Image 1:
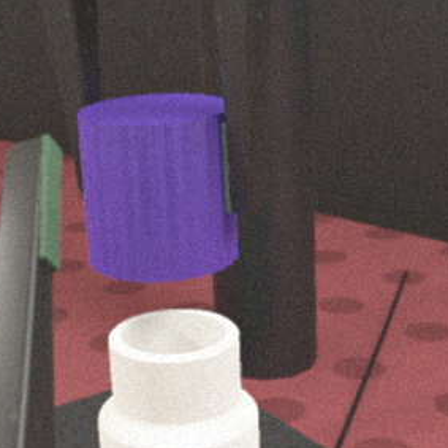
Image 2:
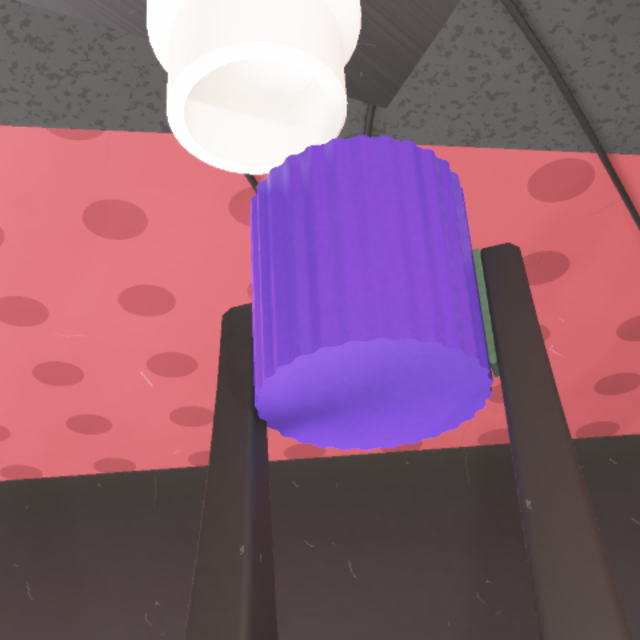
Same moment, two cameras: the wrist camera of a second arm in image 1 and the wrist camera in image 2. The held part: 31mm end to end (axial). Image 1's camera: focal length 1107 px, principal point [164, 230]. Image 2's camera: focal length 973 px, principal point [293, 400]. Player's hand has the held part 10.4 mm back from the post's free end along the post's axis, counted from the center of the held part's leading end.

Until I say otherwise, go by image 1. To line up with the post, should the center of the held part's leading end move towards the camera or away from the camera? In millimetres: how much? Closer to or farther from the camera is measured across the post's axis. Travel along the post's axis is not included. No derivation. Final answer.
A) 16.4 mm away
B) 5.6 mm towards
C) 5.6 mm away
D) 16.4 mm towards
D
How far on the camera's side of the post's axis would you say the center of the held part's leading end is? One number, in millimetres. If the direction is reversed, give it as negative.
-16.4
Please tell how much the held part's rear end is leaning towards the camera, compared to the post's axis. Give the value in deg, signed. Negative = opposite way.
0
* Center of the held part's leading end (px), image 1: [163, 256]
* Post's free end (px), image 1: [173, 332]
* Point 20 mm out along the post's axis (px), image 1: [167, 236]
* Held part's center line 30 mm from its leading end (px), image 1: [155, 114]
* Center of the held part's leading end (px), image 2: [356, 210]
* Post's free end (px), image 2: [257, 115]
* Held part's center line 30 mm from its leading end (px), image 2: [372, 392]
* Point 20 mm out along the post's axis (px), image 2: [261, 229]
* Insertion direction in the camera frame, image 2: [-0.04, -0.88, 0.47]
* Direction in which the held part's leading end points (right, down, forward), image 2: [-0.04, -0.88, 0.47]
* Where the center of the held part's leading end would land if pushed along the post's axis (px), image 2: [351, 155]
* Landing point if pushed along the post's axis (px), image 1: [166, 302]
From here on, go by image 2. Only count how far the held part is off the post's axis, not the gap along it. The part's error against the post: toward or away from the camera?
Away
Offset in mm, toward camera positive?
-9.6 mm
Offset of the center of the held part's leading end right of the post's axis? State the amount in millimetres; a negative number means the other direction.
+13.3
